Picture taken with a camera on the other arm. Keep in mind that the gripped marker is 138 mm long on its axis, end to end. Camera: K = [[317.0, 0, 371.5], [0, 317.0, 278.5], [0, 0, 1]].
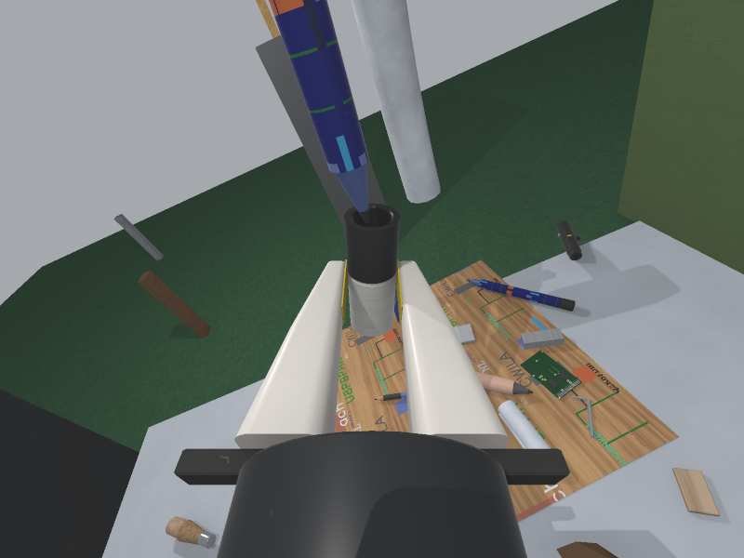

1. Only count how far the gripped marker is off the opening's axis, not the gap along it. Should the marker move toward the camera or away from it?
away
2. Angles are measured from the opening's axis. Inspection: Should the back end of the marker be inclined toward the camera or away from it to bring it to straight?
The back end should be inclined 2° away from the camera.
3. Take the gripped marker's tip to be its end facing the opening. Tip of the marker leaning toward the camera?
No
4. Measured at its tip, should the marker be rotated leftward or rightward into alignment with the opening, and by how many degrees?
Leftward, 15°
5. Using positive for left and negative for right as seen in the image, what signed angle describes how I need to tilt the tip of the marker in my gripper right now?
15°
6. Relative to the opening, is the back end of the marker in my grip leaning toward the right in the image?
No
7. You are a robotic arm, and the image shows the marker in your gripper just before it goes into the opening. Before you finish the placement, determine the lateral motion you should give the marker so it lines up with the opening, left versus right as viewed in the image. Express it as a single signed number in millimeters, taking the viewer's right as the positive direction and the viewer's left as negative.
+1.8 mm
